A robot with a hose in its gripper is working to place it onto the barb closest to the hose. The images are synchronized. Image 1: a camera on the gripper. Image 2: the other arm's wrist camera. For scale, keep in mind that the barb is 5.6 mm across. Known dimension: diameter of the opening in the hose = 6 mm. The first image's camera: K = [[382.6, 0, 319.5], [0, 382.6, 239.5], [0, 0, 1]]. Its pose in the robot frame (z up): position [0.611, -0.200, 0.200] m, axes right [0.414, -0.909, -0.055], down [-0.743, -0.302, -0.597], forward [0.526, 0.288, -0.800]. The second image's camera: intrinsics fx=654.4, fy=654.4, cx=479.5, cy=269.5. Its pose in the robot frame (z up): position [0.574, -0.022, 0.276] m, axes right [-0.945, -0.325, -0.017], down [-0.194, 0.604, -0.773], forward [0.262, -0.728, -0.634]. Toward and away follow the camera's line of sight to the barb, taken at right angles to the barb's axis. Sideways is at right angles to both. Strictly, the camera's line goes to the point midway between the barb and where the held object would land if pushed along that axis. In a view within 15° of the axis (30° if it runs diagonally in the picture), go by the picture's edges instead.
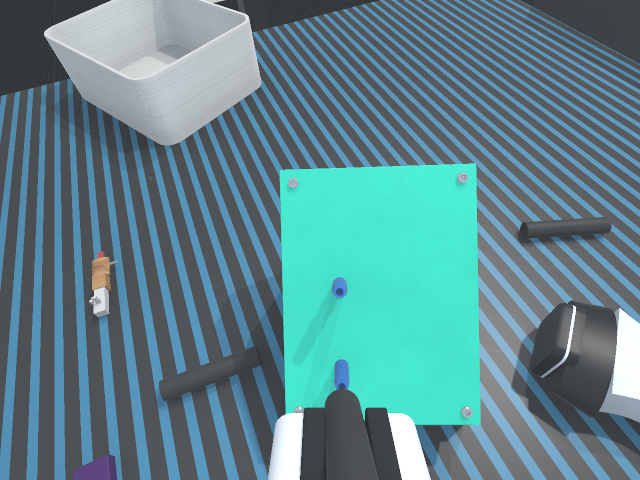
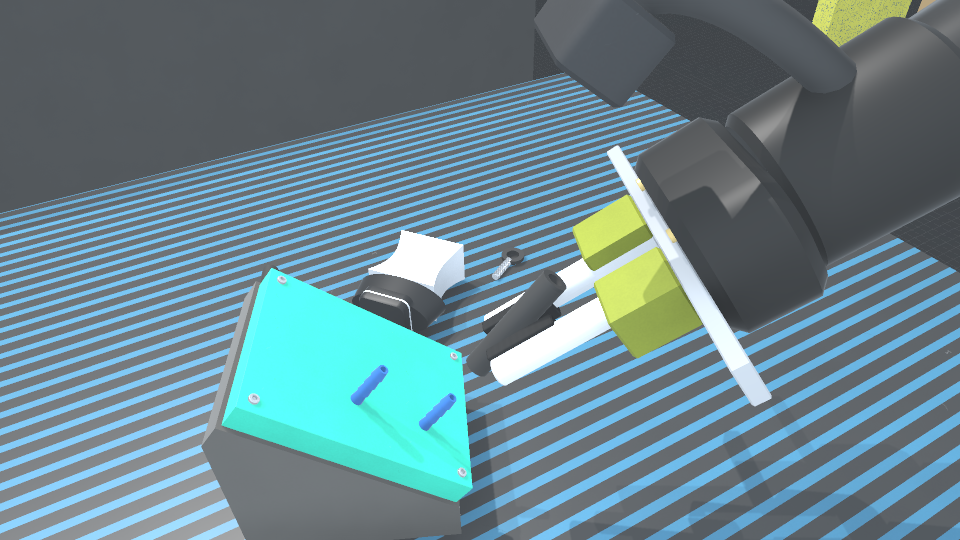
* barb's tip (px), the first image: (341, 387)
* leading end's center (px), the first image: (342, 406)
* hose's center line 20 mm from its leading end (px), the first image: (347, 441)
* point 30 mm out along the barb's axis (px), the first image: (342, 431)
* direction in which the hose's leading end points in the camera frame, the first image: [0.00, 0.01, 1.00]
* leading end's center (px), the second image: (476, 366)
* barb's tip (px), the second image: (452, 397)
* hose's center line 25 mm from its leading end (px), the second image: (513, 325)
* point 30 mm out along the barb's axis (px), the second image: (496, 354)
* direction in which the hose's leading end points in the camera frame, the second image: [-0.57, 0.69, 0.44]
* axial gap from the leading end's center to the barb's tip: 20.3 mm
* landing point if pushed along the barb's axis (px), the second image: (447, 395)
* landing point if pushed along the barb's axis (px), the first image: (341, 379)
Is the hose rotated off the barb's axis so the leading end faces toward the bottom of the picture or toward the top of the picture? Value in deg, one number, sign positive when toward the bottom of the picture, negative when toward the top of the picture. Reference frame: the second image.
2.7
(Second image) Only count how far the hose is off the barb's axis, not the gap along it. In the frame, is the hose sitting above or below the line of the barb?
Above
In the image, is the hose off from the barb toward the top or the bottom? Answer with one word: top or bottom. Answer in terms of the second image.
top
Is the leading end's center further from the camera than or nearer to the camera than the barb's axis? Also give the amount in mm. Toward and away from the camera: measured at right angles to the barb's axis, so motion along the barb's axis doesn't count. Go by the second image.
1.4 mm nearer
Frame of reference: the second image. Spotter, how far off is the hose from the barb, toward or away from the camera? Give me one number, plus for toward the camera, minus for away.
+1.4 mm
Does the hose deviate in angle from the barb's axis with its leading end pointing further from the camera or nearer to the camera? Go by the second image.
nearer
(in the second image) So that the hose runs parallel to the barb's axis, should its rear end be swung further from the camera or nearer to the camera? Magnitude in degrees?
1.7° nearer
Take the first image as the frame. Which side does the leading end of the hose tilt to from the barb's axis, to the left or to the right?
left
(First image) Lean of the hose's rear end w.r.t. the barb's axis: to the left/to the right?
right
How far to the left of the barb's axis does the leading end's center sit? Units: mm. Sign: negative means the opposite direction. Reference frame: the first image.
-0.1
